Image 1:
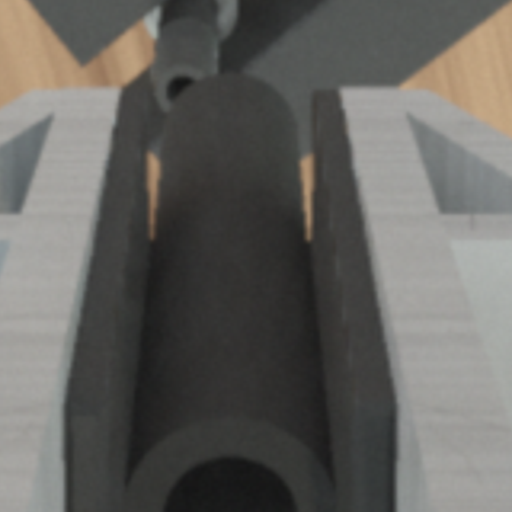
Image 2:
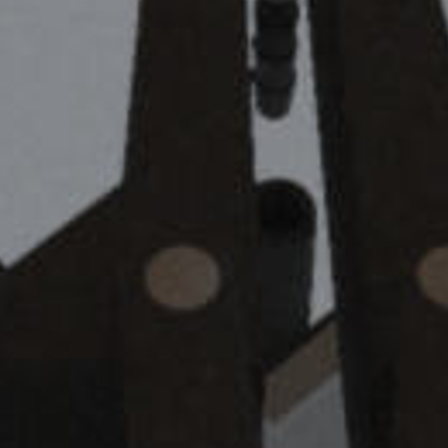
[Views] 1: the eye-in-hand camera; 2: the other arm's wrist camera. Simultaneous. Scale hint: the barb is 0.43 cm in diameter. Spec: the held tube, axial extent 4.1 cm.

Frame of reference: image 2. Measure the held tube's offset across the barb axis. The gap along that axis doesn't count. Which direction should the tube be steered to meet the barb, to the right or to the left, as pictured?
It should be steered to the left.
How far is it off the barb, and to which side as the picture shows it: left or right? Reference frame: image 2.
1.0 mm to the right
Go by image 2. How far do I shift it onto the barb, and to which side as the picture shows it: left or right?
1.0 mm to the left
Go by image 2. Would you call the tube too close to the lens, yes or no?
Yes
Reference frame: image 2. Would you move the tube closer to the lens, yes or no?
No
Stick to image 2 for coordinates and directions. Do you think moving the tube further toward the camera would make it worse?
Yes
